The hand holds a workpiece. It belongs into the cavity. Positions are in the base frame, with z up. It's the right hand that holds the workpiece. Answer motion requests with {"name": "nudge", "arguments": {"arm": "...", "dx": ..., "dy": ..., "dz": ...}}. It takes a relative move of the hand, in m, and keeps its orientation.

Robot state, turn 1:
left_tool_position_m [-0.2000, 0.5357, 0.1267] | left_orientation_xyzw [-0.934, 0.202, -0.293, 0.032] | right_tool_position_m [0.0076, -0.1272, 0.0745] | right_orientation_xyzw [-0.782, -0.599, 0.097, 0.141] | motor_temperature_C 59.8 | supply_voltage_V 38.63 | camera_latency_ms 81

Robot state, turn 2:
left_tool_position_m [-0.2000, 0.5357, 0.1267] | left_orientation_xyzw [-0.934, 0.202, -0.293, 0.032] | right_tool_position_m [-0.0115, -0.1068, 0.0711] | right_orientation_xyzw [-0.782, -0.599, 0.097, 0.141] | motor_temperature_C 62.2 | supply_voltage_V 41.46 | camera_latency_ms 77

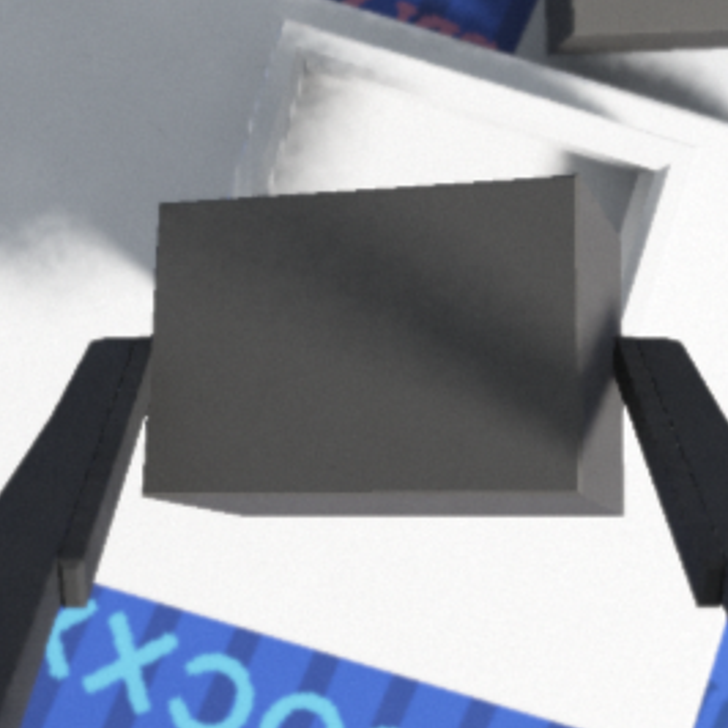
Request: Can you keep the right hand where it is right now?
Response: {"name": "nudge", "arguments": {"arm": "right", "dx": 0.0000, "dy": 0.0000, "dz": 0.0000}}
